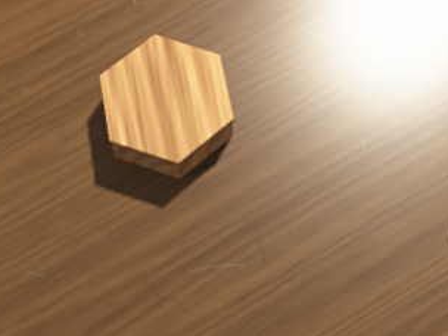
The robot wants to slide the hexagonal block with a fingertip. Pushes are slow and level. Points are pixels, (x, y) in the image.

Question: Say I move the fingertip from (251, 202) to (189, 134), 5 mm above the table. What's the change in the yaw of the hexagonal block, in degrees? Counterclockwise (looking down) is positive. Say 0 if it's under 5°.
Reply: 0
